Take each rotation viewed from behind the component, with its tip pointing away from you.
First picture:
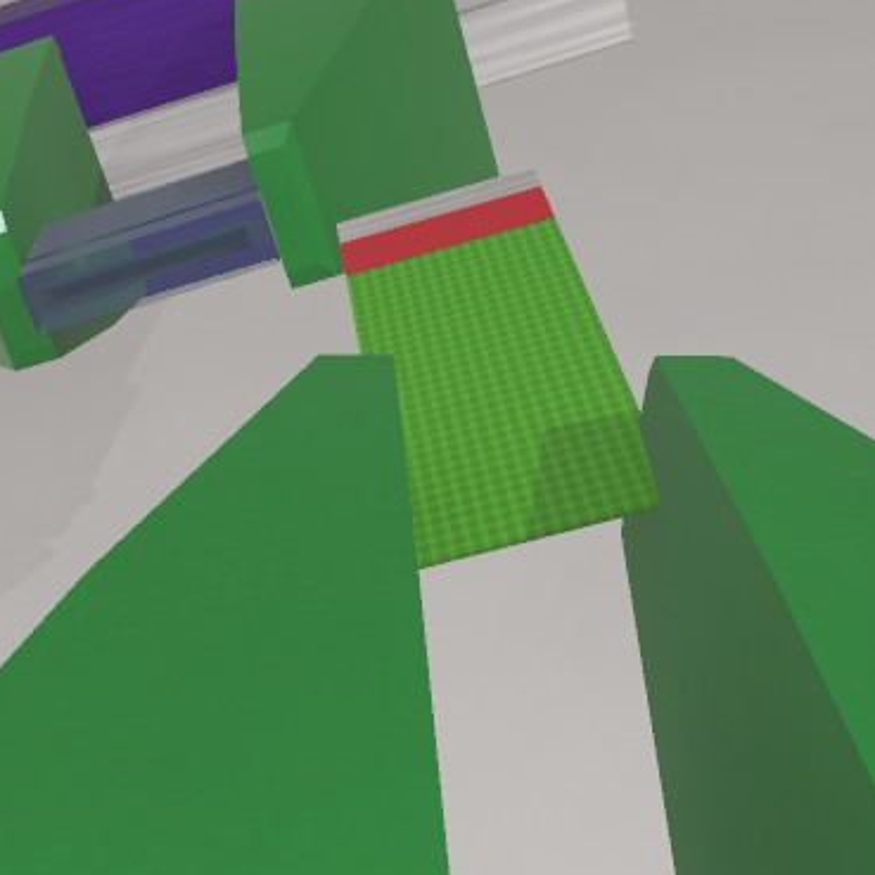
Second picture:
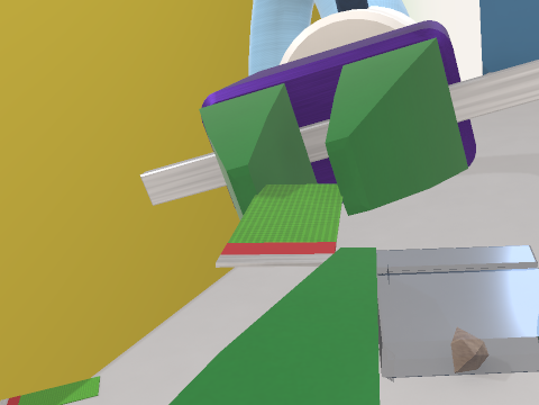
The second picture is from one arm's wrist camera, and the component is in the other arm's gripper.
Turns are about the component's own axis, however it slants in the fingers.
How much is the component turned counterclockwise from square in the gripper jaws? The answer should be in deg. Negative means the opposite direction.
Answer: 16

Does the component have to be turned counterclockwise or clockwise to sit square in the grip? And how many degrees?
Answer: clockwise, 16 deg
